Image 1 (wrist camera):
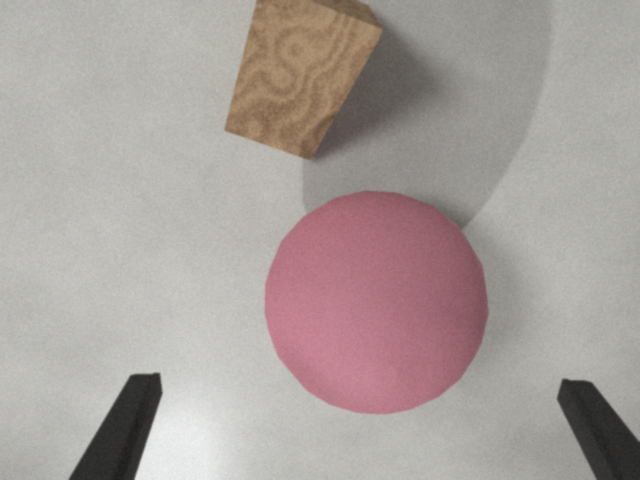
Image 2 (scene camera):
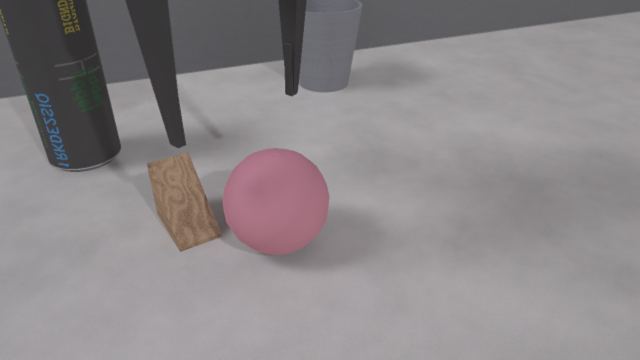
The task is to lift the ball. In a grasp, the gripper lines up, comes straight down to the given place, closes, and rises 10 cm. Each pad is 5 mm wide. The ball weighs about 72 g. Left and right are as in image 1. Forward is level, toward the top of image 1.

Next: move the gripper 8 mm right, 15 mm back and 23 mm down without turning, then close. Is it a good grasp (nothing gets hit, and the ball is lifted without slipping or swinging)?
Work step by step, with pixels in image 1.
Open fingertips: (225, 365) and (545, 370)
Their height above the table: 59 mm
Way in: clear.
The fingers overlap it by 2 mm from their tips.
They meet a corner or a slope.
That's too steep for friction to hold.
Answer: No
